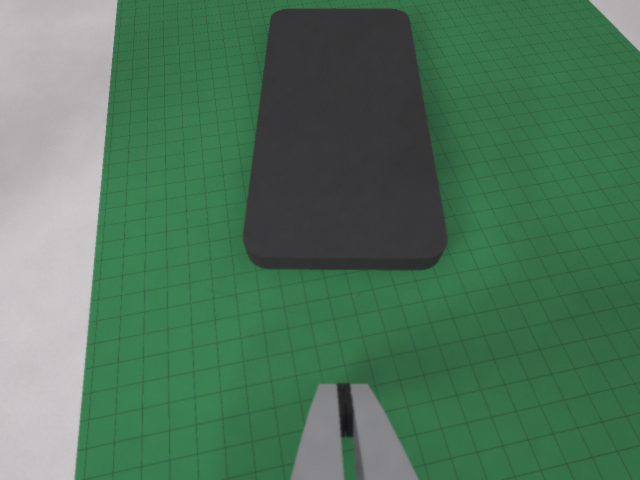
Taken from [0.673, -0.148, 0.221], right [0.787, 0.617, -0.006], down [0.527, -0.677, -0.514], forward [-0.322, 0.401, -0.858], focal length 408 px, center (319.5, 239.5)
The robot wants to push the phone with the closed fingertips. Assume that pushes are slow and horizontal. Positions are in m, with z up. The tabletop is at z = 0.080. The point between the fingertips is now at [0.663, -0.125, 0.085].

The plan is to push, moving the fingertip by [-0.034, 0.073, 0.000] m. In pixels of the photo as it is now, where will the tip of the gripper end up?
[382, 195]

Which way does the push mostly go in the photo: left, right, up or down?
up

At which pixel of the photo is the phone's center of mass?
[341, 114]

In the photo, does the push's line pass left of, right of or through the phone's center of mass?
Right of it

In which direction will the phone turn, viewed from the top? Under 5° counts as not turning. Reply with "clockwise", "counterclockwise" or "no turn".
counterclockwise

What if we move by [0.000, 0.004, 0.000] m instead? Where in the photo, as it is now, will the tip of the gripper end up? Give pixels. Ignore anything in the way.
[350, 382]

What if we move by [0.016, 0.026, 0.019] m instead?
[444, 343]
